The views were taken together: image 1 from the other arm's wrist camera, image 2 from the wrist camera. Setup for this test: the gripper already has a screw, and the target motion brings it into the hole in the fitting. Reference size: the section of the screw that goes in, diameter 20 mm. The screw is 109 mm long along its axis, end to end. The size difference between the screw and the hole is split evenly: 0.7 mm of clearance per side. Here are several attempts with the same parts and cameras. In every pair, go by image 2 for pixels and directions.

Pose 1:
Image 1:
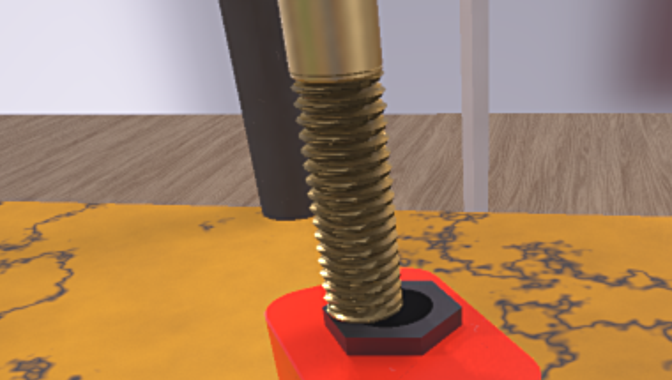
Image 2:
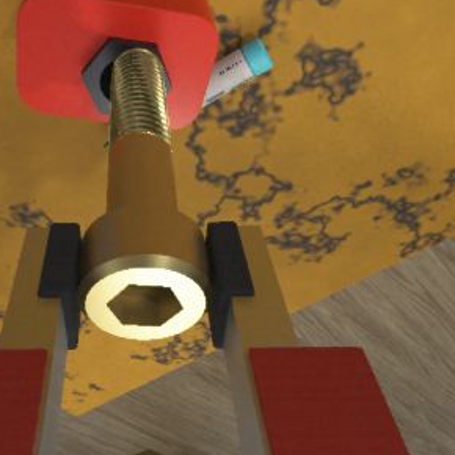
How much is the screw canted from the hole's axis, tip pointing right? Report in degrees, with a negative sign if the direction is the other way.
0

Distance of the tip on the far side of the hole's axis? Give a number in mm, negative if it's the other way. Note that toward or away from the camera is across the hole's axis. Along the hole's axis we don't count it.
-5
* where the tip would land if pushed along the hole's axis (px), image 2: [137, 70]
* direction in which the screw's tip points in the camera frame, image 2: [0.00, -0.68, 0.74]

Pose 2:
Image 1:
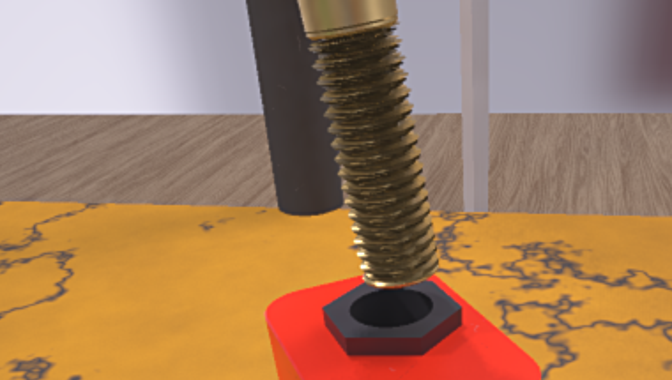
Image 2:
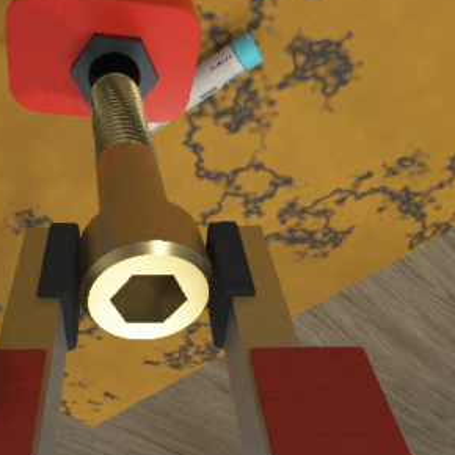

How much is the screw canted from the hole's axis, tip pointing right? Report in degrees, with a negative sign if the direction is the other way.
-5

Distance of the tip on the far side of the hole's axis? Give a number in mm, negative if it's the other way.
4
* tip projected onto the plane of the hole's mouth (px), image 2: [115, 86]
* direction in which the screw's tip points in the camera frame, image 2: [-0.09, -0.59, 0.80]

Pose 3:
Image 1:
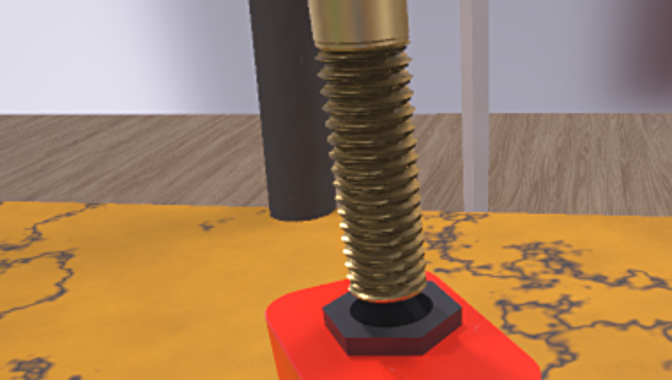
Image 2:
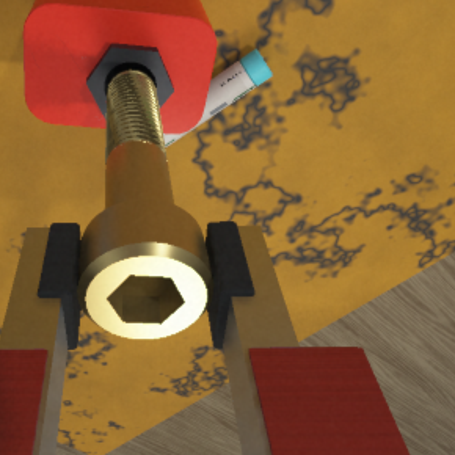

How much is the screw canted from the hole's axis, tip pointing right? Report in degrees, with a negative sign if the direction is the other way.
-1

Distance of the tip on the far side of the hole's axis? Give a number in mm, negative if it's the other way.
0
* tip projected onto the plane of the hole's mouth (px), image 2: [131, 86]
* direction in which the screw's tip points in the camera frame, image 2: [-0.03, -0.60, 0.80]
